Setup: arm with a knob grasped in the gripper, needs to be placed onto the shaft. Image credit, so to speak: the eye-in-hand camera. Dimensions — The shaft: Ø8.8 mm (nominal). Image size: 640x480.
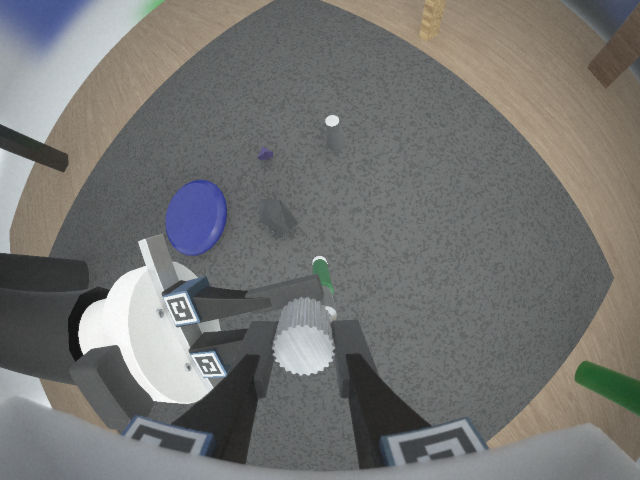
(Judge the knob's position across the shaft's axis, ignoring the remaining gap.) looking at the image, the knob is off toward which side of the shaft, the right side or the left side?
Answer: the left side
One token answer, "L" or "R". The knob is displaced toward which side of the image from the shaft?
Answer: L
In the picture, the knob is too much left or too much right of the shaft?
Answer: Too much left
